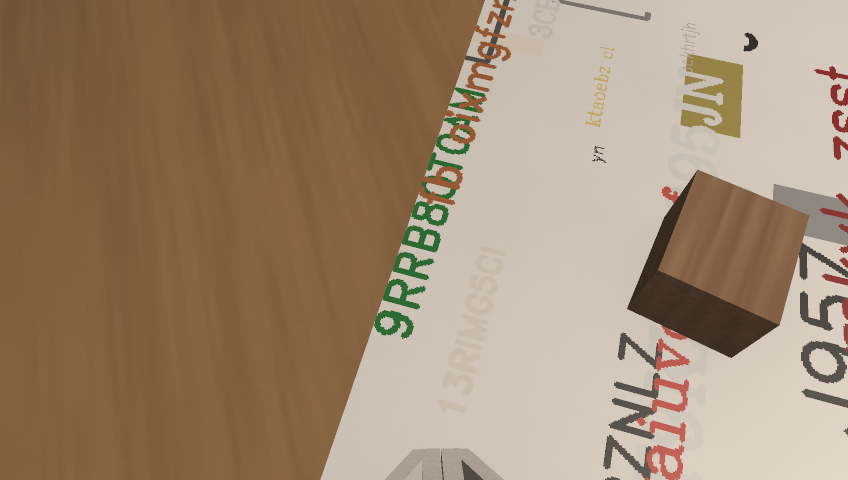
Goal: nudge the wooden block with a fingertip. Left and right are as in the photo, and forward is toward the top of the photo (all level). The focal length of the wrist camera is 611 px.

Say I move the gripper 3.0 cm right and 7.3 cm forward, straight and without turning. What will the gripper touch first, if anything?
Nothing
